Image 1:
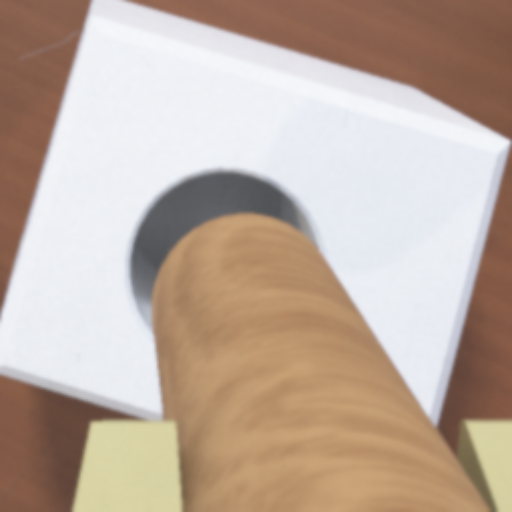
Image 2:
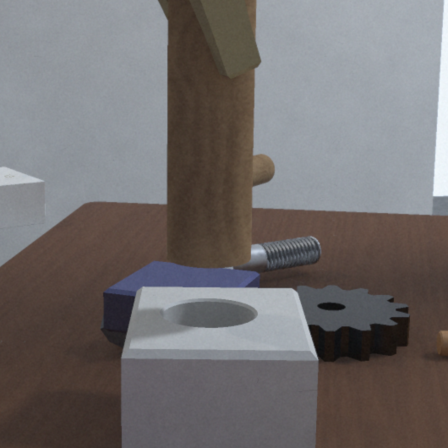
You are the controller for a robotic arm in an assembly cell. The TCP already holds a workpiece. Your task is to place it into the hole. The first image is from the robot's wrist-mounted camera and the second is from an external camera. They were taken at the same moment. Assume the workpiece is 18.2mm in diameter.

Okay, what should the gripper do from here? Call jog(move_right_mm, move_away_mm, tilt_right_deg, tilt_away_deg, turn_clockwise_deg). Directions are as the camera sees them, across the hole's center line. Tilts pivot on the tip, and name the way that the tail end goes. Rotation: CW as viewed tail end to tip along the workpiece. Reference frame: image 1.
jog(-0.6, -0.6, 0, 0, 0)
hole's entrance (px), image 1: (226, 271)
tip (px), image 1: (246, 312)
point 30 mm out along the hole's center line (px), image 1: (260, 372)
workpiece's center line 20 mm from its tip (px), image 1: (274, 388)
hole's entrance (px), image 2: (208, 312)
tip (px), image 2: (208, 257)
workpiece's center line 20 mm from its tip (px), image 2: (210, 165)
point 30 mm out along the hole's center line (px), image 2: (210, 177)
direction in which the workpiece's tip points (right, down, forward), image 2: [-0.01, 0.98, 0.20]
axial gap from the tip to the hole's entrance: 12.6 mm
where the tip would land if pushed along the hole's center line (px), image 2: (208, 313)
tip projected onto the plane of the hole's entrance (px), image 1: (233, 275)
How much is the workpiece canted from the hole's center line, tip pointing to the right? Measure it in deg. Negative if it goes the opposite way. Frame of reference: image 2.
0
